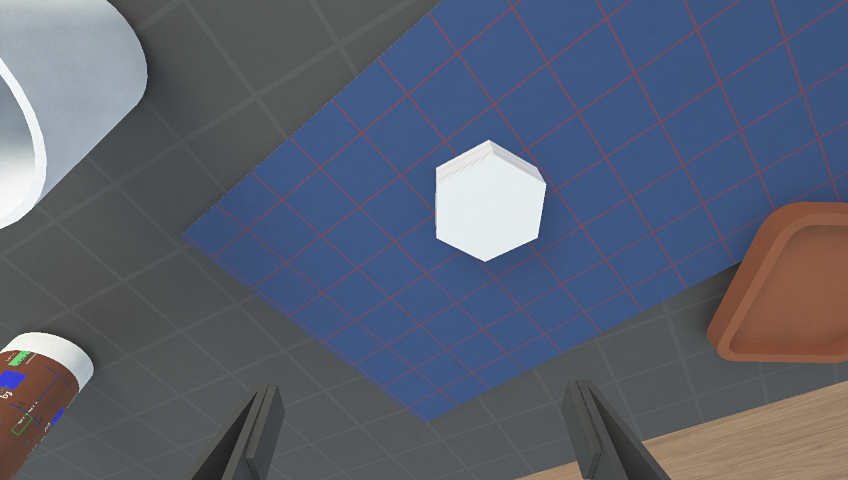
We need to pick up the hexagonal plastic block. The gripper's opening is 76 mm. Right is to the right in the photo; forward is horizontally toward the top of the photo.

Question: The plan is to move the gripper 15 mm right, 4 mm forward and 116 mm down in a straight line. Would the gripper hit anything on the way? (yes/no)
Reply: yes
